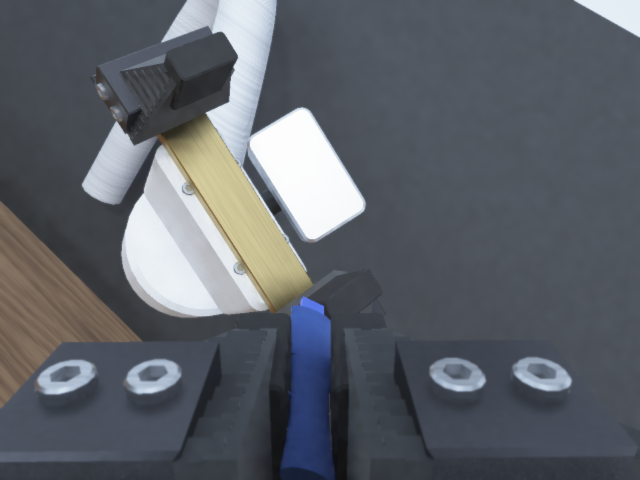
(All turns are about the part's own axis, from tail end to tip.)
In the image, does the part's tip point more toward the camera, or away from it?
away
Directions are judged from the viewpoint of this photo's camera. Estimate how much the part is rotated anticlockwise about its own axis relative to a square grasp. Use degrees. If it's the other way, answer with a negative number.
-28
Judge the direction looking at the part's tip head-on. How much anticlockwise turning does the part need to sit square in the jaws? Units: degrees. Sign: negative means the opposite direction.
-28
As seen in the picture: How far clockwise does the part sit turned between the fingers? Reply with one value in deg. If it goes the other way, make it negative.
28
